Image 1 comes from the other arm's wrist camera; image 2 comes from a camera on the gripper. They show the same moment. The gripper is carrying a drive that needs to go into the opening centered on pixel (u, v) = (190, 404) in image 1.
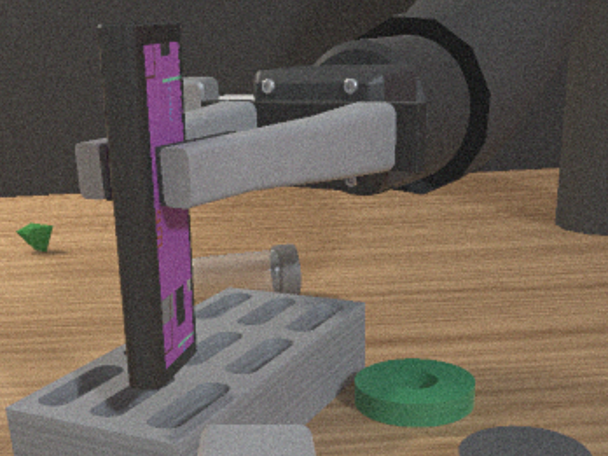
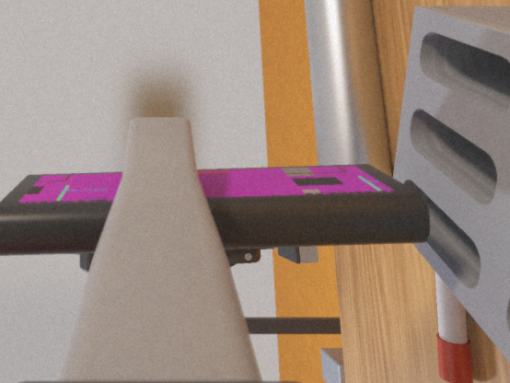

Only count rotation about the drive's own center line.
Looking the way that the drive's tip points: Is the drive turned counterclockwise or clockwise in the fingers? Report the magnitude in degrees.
Counterclockwise, 19.7 degrees
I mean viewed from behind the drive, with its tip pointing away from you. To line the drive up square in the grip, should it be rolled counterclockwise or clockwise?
Clockwise
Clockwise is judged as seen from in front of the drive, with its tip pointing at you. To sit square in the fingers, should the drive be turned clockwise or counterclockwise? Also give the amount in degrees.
Counterclockwise, 19.7 degrees
